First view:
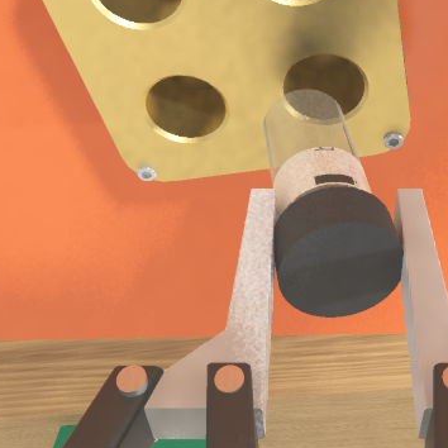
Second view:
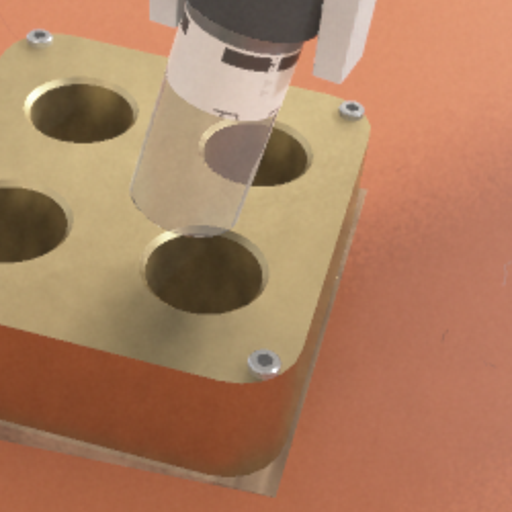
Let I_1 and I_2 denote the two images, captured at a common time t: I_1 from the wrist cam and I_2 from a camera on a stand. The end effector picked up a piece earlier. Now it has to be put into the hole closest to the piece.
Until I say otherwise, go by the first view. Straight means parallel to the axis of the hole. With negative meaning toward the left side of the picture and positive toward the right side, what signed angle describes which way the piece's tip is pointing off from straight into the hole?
-9°

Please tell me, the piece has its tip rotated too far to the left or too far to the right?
Too far to the left.

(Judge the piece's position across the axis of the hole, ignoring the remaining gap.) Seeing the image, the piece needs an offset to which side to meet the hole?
The right

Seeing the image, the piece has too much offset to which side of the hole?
The left

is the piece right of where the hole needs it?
no

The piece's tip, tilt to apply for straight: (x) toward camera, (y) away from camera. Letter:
x

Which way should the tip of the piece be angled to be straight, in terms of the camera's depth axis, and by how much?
Toward the camera, 8°

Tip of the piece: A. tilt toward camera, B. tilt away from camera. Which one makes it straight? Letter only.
A
